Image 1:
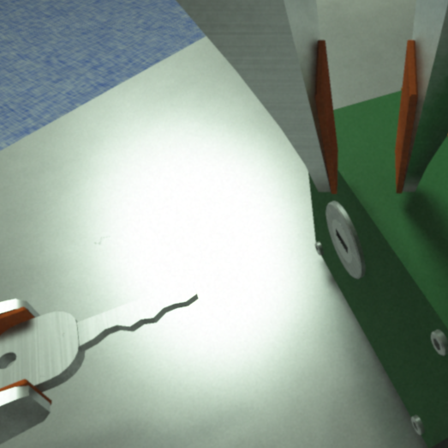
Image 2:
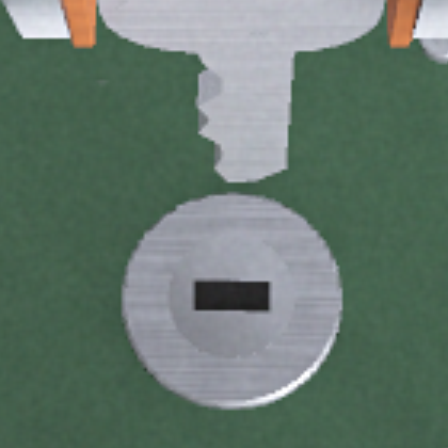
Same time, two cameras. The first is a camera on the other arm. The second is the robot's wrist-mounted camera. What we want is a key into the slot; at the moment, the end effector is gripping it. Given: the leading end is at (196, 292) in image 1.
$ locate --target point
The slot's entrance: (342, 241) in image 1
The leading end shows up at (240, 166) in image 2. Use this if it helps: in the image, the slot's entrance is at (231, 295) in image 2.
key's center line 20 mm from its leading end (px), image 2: (241, 71)
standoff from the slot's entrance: 40.8 mm
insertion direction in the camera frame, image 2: [-0.01, 0.38, 0.92]
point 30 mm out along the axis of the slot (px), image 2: (229, 202)
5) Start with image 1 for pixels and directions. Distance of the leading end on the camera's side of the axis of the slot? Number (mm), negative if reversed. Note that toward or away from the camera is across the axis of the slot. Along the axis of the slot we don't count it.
-0.1
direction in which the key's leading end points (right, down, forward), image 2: [-0.01, 0.38, 0.92]
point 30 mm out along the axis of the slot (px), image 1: (239, 281)
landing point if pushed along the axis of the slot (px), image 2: (241, 301)
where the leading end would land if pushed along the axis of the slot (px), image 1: (340, 237)
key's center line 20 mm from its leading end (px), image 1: (114, 324)
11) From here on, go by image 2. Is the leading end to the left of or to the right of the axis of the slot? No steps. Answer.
right
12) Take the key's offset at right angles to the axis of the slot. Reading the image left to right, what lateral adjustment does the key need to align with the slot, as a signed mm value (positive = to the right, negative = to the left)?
-1.0 mm
